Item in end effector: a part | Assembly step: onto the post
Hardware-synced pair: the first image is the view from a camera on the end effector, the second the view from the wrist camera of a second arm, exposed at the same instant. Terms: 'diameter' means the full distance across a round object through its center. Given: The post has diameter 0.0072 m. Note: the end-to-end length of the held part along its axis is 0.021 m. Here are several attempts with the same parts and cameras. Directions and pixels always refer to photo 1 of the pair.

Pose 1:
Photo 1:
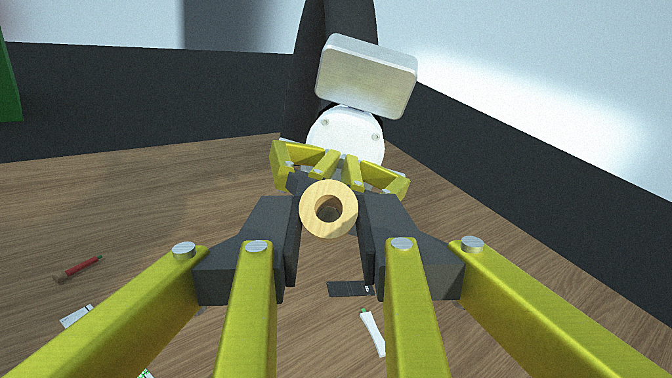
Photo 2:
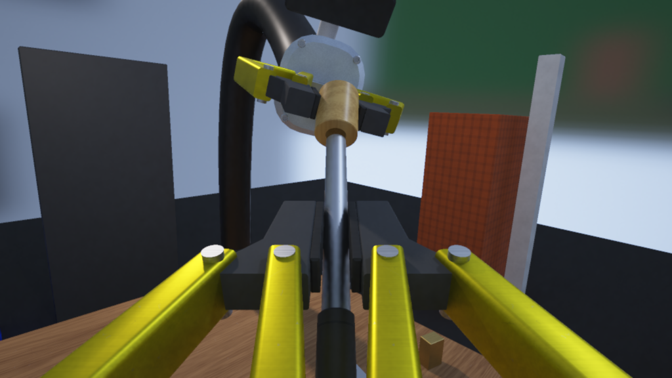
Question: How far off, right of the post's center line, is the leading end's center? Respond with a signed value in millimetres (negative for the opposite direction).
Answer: 0.0
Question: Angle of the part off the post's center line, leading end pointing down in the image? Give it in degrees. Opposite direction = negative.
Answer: +8
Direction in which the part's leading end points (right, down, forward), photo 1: [-0.02, 0.20, 0.98]

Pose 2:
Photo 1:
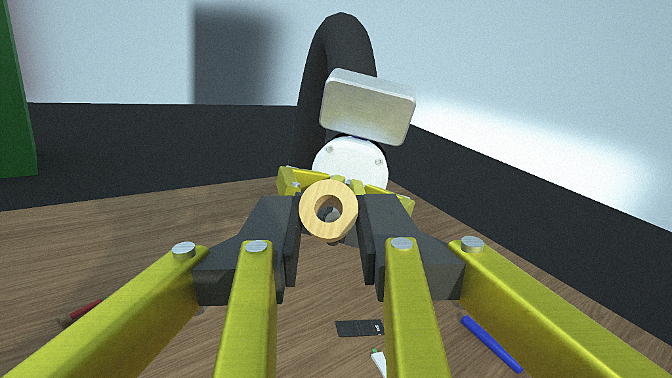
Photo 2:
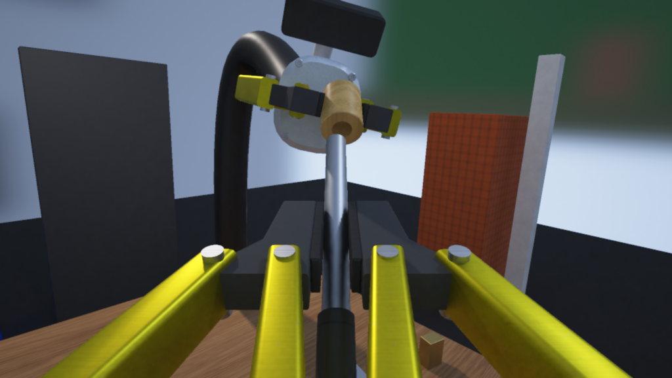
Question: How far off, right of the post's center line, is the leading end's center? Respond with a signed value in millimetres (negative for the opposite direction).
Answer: -2.2
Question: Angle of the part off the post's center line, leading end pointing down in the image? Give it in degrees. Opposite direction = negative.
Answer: 0
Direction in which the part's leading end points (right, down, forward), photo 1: [-0.02, 0.20, 0.98]

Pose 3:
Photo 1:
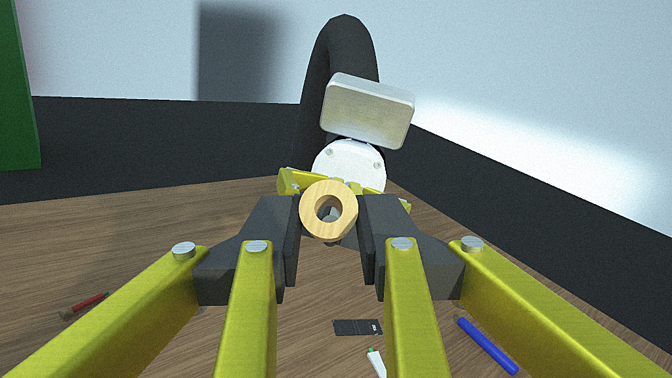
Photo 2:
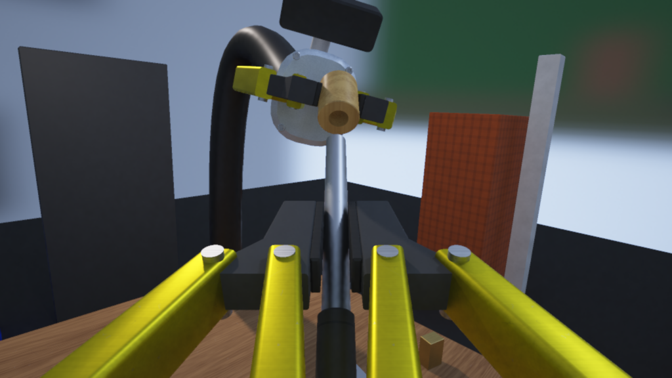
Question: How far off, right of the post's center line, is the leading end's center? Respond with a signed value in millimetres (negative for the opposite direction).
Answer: -0.7
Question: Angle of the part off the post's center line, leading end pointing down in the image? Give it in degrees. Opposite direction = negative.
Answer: 0
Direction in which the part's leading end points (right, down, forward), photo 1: [-0.02, 0.20, 0.98]

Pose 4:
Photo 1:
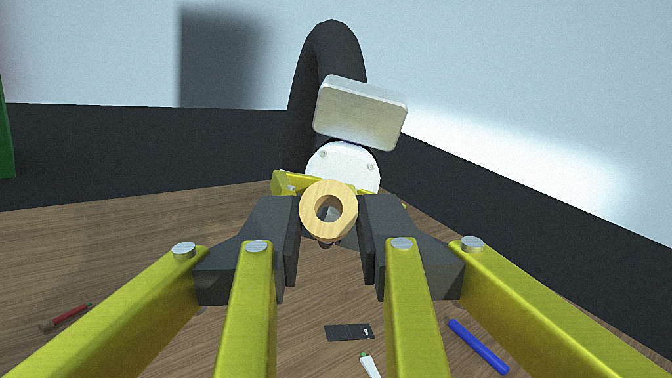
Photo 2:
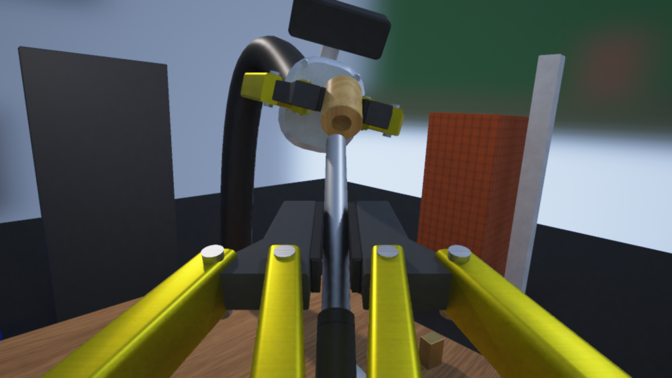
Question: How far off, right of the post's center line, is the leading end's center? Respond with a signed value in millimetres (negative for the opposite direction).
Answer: -2.0
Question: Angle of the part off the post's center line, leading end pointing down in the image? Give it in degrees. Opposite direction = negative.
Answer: -1
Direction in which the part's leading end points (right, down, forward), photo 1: [-0.02, 0.20, 0.98]
